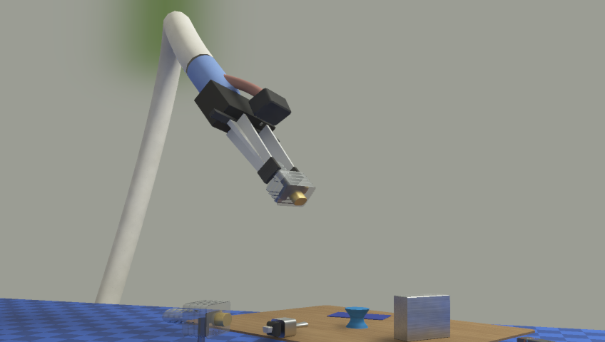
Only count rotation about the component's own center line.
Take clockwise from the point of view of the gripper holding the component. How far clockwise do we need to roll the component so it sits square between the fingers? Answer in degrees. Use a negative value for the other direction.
-13
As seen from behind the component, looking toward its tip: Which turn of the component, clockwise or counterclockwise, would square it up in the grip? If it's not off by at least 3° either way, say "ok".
Counterclockwise
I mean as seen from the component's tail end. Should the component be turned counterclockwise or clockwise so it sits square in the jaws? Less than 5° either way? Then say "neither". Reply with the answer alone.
Counterclockwise
